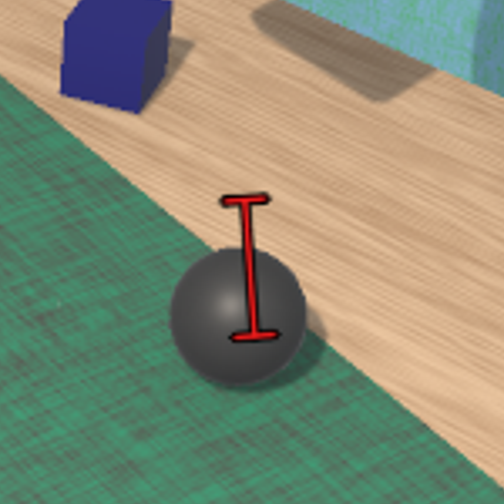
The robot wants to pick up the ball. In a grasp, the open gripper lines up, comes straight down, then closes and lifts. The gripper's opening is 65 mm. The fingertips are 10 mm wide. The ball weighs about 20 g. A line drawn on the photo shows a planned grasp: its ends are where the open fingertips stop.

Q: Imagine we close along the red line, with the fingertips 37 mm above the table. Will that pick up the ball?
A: No
